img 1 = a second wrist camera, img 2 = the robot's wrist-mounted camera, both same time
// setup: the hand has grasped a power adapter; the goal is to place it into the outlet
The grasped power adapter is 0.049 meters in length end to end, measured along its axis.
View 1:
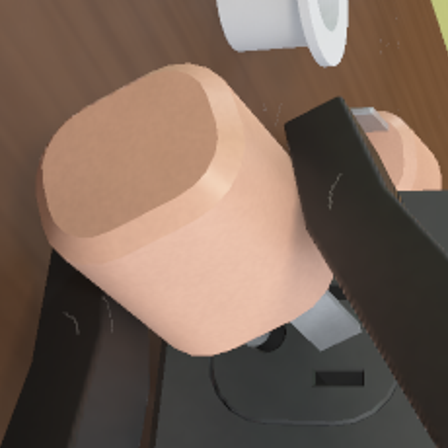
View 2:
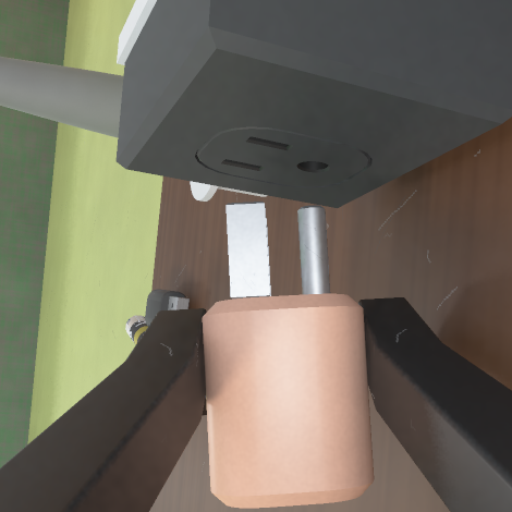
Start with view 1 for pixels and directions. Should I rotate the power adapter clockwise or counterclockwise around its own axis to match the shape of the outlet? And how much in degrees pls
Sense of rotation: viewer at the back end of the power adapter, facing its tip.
Clockwise, 23 degrees
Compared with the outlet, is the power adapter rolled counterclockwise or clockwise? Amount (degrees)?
Counterclockwise, 23 degrees
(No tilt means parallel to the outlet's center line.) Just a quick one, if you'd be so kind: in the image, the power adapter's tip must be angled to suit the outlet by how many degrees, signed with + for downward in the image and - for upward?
-2°
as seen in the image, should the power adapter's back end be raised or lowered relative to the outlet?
it should be lowered.
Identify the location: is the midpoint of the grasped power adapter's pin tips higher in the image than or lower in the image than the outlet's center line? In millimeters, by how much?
Lower, 0.6 mm
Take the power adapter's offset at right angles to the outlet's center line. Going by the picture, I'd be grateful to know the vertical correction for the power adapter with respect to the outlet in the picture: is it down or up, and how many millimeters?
Up, 0.6 mm
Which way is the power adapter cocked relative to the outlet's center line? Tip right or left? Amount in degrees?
Right, 7 degrees
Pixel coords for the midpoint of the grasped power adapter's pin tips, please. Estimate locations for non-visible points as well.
(293, 313)
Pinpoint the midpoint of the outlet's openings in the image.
(305, 332)
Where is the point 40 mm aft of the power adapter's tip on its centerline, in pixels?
(162, 186)
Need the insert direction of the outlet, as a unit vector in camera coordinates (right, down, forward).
[0.37, 0.57, 0.74]
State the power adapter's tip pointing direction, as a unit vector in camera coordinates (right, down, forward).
[0.48, 0.56, 0.67]
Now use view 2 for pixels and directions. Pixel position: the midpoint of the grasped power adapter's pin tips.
(277, 209)
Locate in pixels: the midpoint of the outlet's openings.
(283, 160)
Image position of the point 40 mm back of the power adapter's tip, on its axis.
(290, 443)
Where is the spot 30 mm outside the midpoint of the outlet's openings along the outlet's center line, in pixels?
(273, 330)
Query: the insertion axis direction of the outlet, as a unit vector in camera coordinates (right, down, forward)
[0.05, -0.99, 0.14]
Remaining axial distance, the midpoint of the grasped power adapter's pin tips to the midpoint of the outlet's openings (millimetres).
9.0 mm
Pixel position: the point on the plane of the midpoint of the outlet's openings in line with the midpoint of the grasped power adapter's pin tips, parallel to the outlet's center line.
(280, 159)
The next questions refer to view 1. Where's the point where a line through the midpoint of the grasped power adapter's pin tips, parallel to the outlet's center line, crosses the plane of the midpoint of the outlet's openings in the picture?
(310, 336)
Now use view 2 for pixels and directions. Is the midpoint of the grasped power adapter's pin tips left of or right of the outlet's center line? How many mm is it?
Left, 0.5 mm
